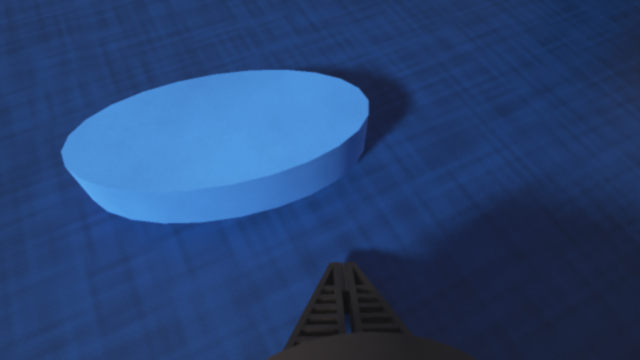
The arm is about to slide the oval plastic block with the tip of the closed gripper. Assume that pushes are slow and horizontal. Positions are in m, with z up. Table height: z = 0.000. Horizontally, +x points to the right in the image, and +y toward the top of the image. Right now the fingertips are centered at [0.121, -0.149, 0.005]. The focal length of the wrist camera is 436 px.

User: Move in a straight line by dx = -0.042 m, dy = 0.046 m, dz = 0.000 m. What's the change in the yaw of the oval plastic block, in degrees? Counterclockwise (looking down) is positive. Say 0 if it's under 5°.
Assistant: 0
